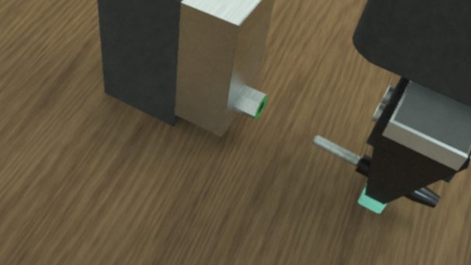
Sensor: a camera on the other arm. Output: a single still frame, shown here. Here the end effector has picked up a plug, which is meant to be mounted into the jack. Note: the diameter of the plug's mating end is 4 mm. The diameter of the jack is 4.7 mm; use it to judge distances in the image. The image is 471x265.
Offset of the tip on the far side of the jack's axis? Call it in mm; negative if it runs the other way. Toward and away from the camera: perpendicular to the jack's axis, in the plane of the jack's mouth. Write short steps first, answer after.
Tip at (314, 139), jack at (261, 107)
Gap along the axis ≈ 22.5 mm
Pushed straight in, it lands at (259, 114)
Its miss has a component of 1.2 px away from the camera
Scale that way ≈ 0.54 px/mm
Offset = 1.2 / 0.54 = 2.2 mm
So: 2.2

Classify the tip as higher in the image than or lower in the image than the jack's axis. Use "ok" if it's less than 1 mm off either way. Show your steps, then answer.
Tip at (314, 139), jack at (261, 107)
Gap along the axis ≈ 22.5 mm
Pushed straight in, it lands at (259, 114)
Its miss has a component of 6.7 px down in the image
Scale that way ≈ 2.62 px/mm
Offset = 6.7 / 2.62 = 2.6 mm
So: lower

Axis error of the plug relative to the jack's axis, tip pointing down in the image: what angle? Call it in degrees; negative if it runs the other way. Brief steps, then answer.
Tip at (314, 139)
30 mm back along its center line: (391, 178)
If it were straight, that would be at (393, 175)
The difference has a component of 4.2 px down in the image
At about 2.83 px/mm, that's 4.2 / 2.83 = 1.5 mm
Its tail end leans asin(1.5 / 30) = 3° that way, so its tip points up in the image
So: -3

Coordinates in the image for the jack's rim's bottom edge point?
(258, 113)

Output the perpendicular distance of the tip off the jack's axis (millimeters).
3.4 mm
